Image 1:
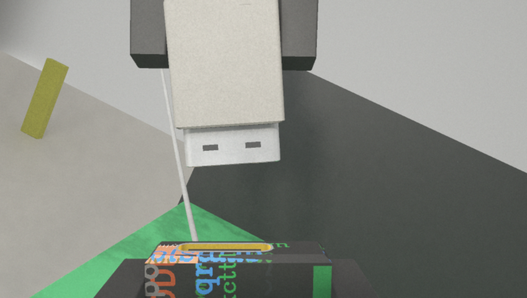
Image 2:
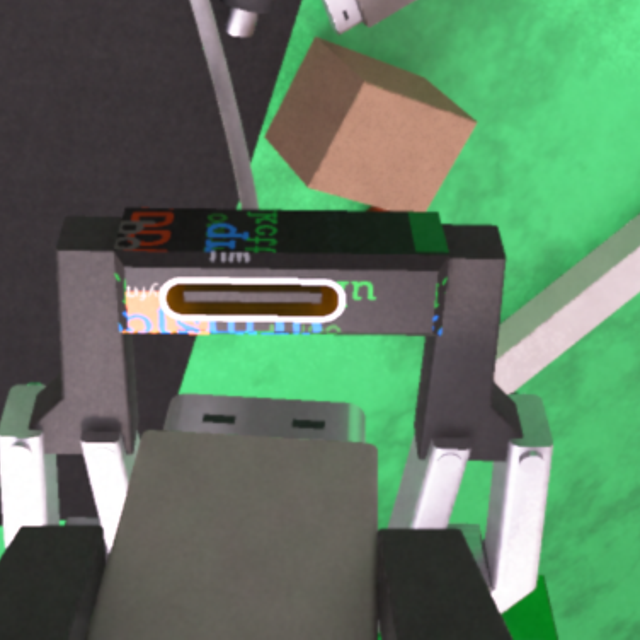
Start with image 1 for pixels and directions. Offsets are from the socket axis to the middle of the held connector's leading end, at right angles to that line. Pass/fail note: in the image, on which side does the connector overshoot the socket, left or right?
Right
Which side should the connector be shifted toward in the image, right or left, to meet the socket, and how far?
Left, 3 mm
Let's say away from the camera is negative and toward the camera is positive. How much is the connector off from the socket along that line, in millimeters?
+2 mm
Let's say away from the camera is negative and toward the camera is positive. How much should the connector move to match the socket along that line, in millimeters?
-2 mm
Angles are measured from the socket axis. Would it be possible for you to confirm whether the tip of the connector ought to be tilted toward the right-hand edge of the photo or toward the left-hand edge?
It ought to be tilted toward the left-hand edge.
